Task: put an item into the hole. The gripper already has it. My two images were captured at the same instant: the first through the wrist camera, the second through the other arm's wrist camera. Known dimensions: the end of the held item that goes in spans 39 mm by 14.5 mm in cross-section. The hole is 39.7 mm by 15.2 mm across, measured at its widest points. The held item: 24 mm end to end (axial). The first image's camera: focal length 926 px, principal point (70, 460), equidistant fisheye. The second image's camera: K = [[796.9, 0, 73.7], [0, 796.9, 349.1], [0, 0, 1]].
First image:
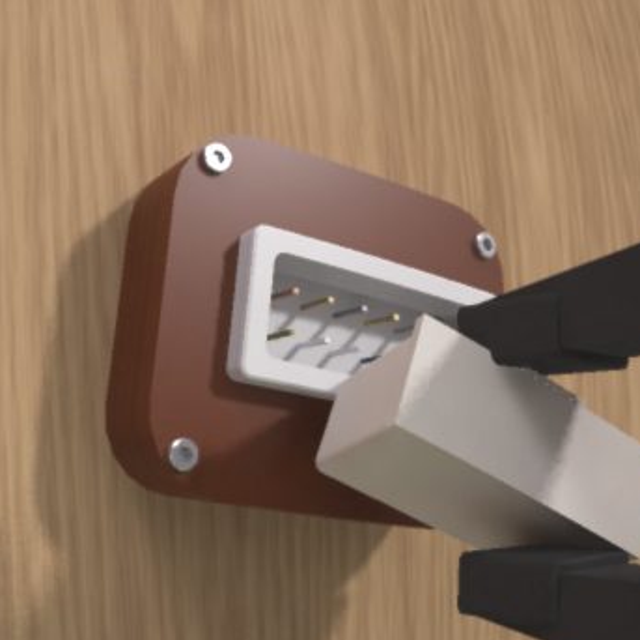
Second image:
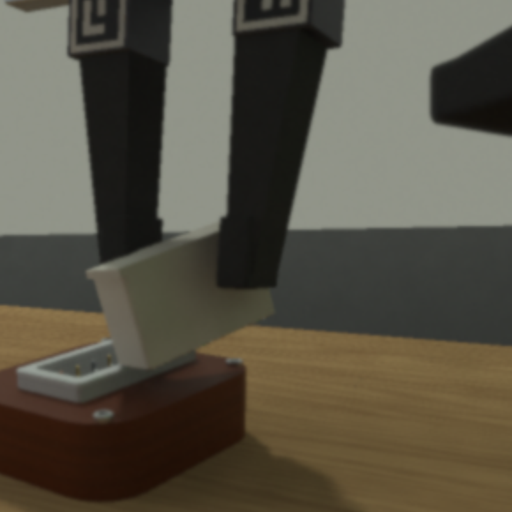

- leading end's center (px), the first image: (439, 479)
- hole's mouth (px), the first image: (385, 331)
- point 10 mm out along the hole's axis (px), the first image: (428, 322)
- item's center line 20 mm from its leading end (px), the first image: (522, 448)
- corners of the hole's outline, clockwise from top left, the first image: (275, 249), (485, 311), (479, 405), (264, 356)
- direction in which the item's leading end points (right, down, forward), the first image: [-0.18, 0.21, 0.96]
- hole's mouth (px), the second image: (110, 354)
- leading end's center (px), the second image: (198, 339)
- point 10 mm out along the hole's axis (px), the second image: (108, 315)
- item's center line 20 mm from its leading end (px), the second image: (176, 259)
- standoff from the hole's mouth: 4.8 mm
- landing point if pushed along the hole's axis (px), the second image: (198, 358)
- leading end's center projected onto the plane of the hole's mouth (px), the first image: (419, 478)
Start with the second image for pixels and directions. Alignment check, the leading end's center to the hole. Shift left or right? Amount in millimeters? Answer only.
left, 21.7 mm
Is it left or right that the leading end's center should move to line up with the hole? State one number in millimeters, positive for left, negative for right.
21.7
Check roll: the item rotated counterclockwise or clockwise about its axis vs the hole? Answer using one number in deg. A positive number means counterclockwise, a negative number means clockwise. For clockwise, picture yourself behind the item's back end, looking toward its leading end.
-18
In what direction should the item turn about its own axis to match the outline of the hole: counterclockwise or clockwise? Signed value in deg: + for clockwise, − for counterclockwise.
-18
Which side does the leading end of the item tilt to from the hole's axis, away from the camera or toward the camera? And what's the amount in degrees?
0°
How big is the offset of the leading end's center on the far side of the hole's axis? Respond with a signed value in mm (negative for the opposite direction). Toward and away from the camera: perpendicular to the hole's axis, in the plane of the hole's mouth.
-5.4
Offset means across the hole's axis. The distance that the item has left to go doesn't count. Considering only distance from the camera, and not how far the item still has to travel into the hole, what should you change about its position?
Move it farther from the camera
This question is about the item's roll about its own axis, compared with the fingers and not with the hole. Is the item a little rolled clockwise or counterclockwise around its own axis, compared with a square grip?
clockwise
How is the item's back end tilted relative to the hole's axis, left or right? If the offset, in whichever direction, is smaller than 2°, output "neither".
left
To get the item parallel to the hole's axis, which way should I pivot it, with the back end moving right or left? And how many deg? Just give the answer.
right, 14°
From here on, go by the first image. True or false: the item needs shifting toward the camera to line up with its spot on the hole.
True
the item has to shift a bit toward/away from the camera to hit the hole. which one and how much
toward, 4.1 mm
